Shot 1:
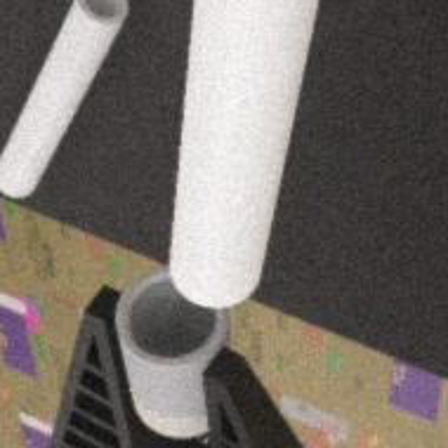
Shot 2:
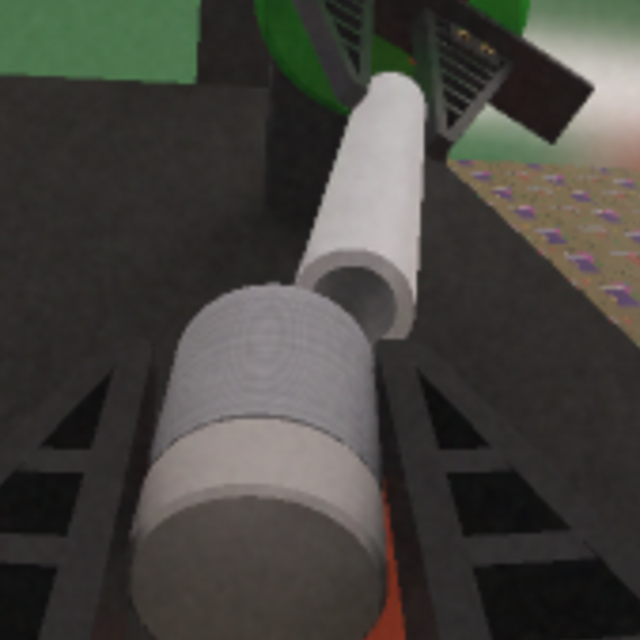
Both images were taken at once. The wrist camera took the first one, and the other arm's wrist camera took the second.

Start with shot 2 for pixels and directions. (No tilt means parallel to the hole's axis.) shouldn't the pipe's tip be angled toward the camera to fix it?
no

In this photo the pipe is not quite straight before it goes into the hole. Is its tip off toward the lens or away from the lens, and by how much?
Toward the lens, 4°

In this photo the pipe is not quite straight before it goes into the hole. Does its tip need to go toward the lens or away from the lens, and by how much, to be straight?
Away from the lens, 4°

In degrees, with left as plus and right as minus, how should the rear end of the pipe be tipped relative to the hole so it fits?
+6°

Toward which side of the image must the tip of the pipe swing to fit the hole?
Right

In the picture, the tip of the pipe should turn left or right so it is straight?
right

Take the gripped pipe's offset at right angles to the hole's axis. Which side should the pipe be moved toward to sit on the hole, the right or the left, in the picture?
left

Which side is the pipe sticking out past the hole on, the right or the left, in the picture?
right

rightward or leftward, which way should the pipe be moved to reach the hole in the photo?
leftward

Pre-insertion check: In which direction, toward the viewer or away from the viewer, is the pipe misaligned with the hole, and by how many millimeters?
Away from the viewer, 2.9 mm
